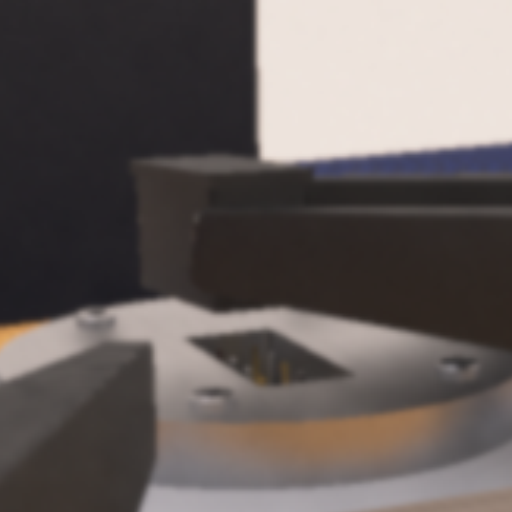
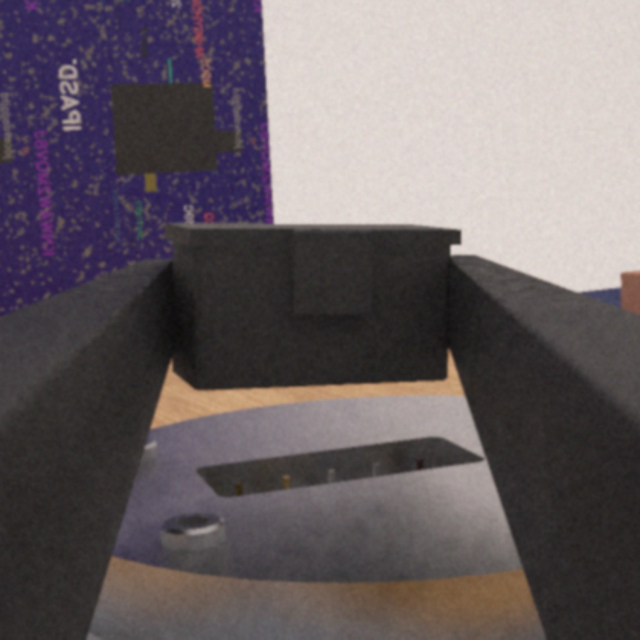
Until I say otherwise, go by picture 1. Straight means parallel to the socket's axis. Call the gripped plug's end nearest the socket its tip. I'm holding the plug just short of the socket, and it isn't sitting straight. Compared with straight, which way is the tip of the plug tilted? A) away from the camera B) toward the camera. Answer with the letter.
B
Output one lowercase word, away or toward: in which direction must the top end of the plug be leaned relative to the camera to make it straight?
toward
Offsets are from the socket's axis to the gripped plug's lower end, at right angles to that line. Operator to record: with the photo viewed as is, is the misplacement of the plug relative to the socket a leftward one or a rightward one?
Leftward
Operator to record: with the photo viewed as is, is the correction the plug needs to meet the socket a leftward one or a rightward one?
Rightward
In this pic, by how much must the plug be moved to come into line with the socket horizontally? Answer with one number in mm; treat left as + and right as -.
-6 mm
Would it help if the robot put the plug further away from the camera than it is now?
Yes
